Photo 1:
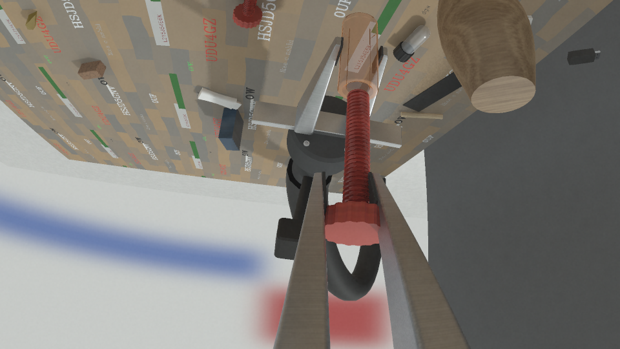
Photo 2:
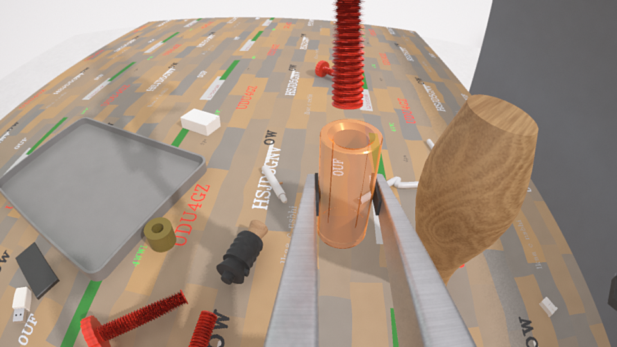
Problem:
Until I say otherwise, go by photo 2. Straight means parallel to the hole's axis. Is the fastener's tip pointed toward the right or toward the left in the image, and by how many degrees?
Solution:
Toward the right, 3°
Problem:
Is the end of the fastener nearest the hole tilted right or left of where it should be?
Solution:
right
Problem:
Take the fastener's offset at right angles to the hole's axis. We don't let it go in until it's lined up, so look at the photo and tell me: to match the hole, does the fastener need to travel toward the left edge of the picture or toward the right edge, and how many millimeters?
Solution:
Toward the right edge, 2.4 mm
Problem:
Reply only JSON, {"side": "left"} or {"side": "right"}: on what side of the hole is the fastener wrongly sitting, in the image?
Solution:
{"side": "left"}
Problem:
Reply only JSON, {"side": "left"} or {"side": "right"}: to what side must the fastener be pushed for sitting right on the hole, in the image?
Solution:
{"side": "right"}
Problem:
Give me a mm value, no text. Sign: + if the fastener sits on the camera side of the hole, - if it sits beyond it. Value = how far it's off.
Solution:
-6.7
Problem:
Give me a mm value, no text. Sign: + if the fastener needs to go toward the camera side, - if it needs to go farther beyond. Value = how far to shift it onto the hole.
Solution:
6.7
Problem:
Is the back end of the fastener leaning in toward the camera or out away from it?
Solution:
away
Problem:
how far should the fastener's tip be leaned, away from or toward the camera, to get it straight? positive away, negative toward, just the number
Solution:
+11°
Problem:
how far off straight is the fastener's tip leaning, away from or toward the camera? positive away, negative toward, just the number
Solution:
-11°
